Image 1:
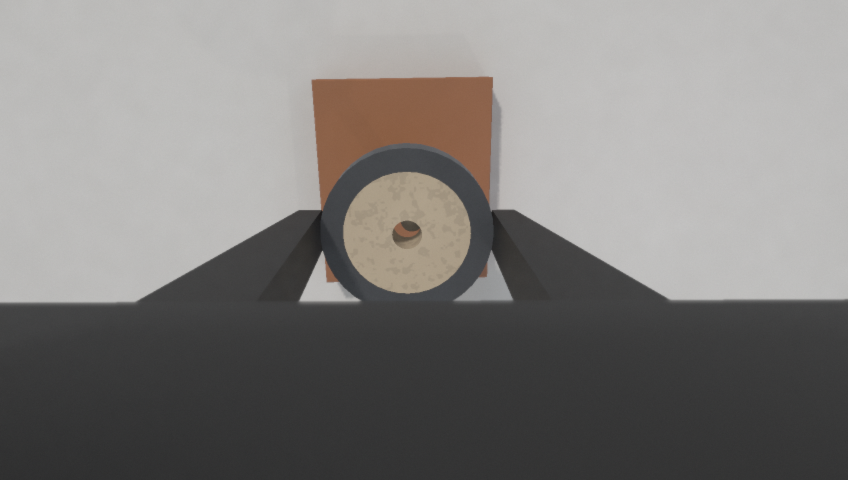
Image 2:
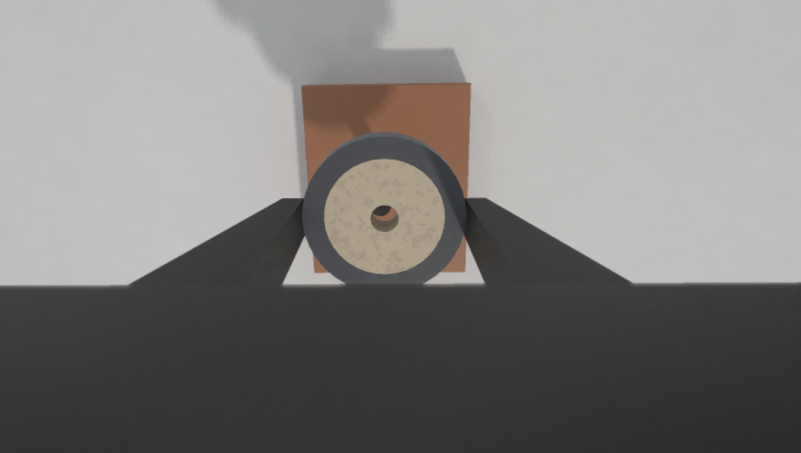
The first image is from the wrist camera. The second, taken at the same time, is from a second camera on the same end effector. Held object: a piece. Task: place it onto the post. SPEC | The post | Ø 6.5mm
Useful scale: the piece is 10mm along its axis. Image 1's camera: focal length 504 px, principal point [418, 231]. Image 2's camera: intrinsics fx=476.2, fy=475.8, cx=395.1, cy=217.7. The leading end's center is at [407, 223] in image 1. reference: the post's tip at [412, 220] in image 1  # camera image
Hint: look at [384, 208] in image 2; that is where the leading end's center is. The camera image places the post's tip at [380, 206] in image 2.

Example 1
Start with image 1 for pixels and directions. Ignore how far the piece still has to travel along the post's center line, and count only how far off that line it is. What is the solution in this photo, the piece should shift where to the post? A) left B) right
B
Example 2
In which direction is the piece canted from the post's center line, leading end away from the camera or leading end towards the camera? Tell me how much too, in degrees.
0°
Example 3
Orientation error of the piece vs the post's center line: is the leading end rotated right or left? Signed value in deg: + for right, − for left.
+2
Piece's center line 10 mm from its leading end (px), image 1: [407, 234]
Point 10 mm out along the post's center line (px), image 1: [413, 231]
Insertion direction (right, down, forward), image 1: [-0.05, -0.30, 0.95]
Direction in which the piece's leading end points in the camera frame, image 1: [-0.02, -0.30, 0.95]
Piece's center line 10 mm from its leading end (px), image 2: [384, 218]
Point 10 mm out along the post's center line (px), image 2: [378, 215]
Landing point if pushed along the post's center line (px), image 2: [385, 206]
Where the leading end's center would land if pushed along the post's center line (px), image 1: [407, 221]
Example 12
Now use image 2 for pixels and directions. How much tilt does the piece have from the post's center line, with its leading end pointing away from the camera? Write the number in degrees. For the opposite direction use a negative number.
0
